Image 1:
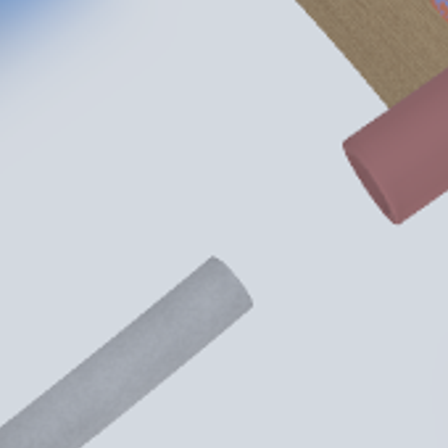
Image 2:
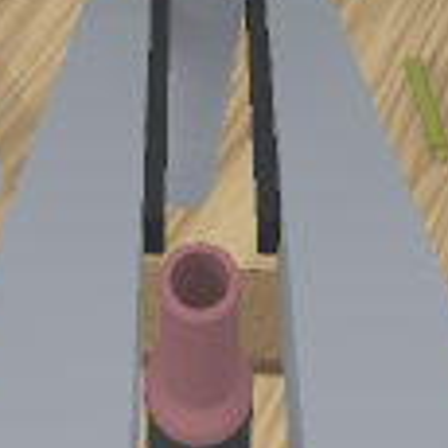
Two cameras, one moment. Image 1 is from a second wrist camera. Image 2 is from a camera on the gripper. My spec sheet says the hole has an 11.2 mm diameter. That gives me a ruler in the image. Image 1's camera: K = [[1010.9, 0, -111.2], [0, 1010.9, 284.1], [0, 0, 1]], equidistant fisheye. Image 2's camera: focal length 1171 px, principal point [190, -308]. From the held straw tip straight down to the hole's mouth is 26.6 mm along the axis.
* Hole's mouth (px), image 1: [369, 184]
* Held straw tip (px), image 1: [231, 281]
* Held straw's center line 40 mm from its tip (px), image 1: [35, 441]
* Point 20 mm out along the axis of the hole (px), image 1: [264, 255]
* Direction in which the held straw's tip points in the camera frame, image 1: [0.78, -0.62, -0.06]
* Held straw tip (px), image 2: [184, 178]
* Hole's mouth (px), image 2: [199, 279]
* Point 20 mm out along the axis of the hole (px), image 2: [200, 215]
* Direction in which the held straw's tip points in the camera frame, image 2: [-0.05, 0.67, 0.74]
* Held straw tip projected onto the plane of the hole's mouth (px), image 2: [184, 265]
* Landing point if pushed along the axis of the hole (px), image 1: [368, 189]

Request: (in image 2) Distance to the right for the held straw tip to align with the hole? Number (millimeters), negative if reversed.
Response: 3

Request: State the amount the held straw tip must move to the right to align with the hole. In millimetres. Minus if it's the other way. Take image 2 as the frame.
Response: 3

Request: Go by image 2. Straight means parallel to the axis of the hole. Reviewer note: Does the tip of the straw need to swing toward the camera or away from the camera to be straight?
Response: The tip needs to swing 15° toward the camera.

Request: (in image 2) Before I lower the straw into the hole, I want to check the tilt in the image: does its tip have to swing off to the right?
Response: Yes

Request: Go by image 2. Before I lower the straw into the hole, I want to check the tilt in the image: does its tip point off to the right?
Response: No

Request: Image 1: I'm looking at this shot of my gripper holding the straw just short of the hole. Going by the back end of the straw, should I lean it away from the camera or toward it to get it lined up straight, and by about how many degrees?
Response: Away from the camera, 14°

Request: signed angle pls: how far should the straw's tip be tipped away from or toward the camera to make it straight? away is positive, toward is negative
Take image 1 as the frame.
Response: -14°
